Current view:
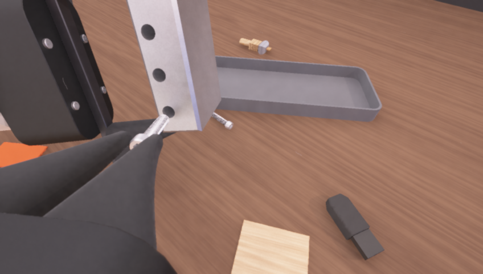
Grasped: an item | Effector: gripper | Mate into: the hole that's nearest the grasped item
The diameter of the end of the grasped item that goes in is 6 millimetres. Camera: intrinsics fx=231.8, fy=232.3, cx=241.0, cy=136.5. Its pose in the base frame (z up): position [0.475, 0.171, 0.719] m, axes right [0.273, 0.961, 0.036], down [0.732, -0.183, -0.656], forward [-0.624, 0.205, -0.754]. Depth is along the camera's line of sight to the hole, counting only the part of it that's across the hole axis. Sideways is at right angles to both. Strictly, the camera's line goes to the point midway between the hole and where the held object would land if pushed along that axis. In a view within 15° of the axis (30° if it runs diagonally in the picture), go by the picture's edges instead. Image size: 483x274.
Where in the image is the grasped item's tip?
(164, 119)
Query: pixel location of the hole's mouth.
(168, 112)
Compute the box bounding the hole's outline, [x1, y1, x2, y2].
[162, 106, 174, 118]
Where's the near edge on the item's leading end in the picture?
(167, 116)
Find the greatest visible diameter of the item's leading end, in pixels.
11 px
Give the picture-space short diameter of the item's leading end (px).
9 px
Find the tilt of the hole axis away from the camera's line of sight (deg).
32°
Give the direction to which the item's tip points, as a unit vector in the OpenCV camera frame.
[0.08, -0.50, 0.86]
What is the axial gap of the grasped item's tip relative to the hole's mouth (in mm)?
5 mm
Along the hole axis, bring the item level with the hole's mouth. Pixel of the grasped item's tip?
(168, 115)
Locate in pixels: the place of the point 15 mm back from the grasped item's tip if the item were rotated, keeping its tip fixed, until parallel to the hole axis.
(151, 131)
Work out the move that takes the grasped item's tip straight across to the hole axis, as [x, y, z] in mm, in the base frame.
[-0.5, 0.7, 1.9]
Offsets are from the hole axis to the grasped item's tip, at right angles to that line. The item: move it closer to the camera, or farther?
Closer
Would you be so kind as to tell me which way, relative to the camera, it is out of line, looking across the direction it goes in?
Away from the camera
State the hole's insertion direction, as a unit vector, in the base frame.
[-0.85, 0.38, -0.35]
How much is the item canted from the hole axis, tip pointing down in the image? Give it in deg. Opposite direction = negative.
-3
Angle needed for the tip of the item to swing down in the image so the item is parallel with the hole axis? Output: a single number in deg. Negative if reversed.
3
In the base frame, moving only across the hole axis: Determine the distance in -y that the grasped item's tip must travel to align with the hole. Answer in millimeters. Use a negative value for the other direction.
-1
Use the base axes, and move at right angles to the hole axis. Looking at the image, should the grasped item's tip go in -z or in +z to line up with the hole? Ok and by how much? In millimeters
+z, 2 mm
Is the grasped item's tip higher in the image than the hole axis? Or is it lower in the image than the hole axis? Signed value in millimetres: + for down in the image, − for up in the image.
1
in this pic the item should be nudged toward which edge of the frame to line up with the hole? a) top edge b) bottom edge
a
